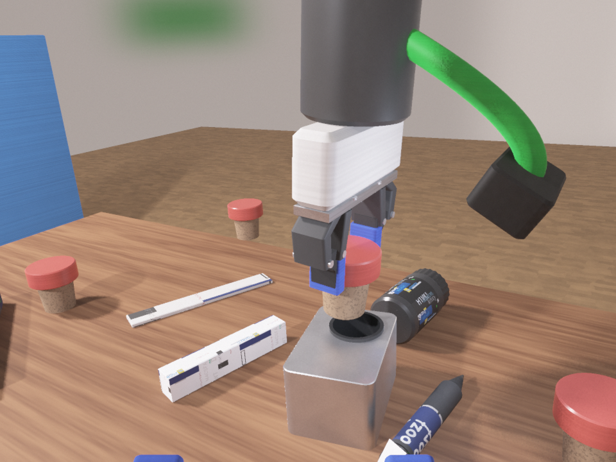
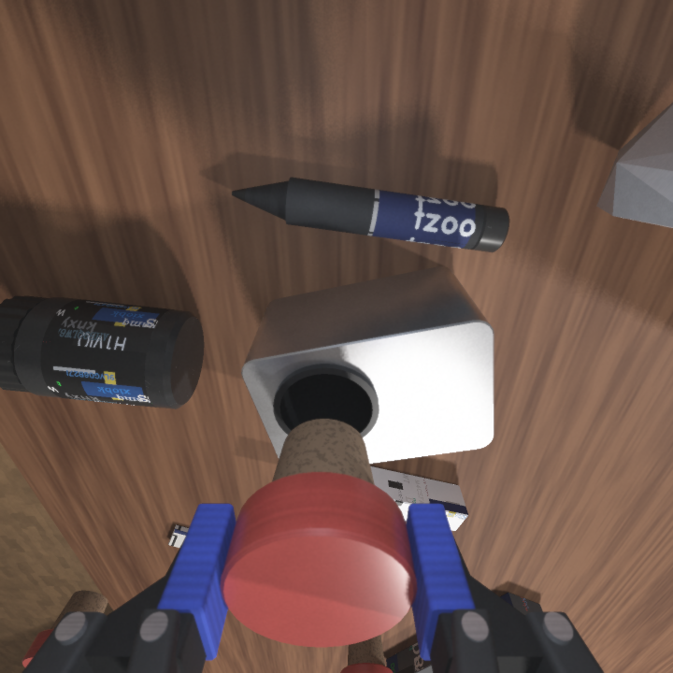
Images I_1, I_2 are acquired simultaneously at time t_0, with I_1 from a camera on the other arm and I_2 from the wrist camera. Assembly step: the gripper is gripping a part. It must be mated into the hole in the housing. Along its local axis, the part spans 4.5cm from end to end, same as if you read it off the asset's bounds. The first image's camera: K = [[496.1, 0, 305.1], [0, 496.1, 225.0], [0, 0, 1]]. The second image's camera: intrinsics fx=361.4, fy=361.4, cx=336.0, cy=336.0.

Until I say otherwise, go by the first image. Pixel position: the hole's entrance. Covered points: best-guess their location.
[356, 324]
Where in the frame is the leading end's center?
[344, 308]
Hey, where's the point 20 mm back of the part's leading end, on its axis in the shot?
[345, 282]
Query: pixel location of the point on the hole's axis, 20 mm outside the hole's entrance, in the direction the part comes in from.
[355, 297]
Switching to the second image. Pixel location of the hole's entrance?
[326, 411]
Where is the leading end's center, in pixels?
[324, 452]
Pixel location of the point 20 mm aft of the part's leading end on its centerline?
[322, 503]
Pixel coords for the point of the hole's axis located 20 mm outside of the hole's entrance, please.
[323, 457]
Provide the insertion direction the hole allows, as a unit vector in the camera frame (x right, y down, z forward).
[0.02, -0.51, 0.86]
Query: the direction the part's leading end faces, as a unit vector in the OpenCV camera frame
[0.00, -0.44, 0.90]
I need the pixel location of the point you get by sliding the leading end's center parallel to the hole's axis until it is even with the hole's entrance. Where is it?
[325, 430]
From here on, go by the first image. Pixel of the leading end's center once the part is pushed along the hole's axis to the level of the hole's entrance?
[344, 321]
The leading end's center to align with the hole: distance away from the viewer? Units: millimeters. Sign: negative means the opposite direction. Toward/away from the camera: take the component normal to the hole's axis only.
-4
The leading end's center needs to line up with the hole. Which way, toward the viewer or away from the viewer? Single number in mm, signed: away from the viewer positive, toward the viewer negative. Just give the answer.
-4
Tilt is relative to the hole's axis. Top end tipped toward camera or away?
toward
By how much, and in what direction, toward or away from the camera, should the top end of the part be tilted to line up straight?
3° away from the camera
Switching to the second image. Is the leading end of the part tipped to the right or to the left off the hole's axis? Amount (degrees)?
1° left
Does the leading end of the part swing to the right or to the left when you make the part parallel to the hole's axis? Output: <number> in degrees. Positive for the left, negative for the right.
-1
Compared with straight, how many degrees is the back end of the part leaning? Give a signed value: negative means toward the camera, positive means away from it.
-5°
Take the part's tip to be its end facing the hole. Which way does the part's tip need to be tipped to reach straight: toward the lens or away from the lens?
Toward the lens, by 5°.
